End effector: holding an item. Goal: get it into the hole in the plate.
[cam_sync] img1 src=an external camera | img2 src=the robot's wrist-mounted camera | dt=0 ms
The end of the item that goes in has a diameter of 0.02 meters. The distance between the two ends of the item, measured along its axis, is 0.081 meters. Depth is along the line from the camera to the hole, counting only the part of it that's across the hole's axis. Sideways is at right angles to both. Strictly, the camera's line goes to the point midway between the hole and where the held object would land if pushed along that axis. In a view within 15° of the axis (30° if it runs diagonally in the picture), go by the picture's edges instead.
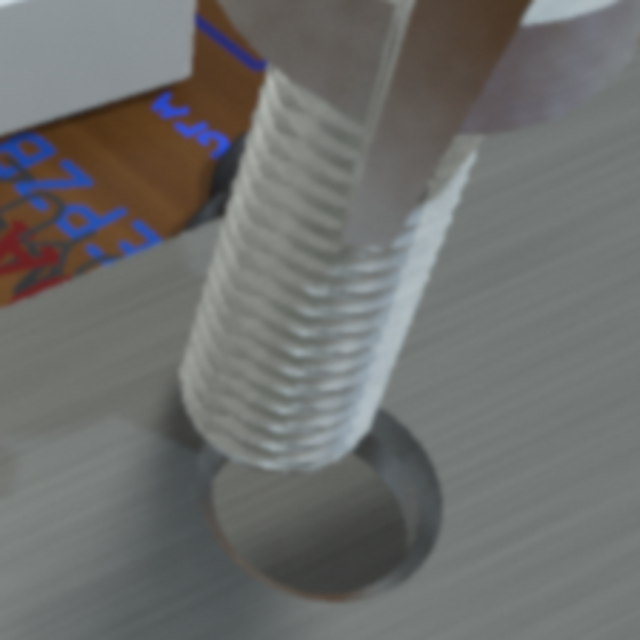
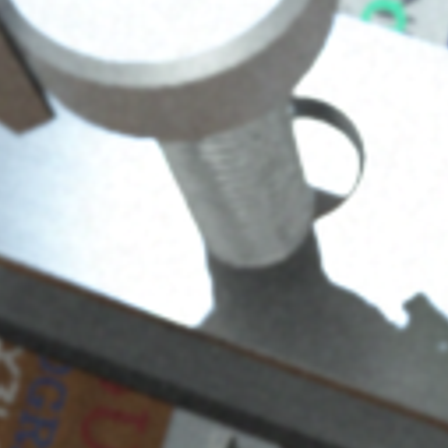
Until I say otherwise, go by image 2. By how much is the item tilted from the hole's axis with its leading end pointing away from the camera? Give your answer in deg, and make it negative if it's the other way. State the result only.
1.2

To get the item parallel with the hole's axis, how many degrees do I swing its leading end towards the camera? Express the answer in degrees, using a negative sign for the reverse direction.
1.2

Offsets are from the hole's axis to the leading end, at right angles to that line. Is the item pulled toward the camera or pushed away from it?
pulled
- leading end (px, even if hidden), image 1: (275, 395)
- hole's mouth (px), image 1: (320, 491)
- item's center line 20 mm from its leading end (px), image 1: (315, 278)
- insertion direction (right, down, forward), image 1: [-0.16, 0.50, 0.85]
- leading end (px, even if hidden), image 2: (254, 212)
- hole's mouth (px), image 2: (293, 158)
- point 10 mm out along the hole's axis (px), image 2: (286, 131)
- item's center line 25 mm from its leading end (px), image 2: (231, 146)
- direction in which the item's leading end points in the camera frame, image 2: [0.00, 0.41, 0.91]
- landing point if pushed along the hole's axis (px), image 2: (254, 213)
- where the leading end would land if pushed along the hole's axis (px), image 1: (275, 397)
